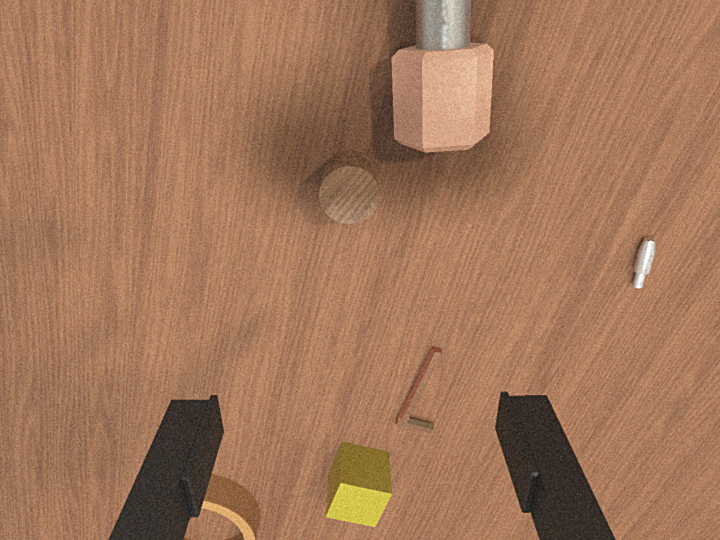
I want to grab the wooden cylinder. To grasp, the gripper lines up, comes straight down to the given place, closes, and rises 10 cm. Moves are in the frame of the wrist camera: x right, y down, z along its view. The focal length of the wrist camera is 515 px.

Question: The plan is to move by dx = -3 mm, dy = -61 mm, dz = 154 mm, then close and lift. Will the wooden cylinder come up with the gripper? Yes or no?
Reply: No

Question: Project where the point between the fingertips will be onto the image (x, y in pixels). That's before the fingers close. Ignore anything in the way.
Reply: (353, 221)

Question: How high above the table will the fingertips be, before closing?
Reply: 14 mm
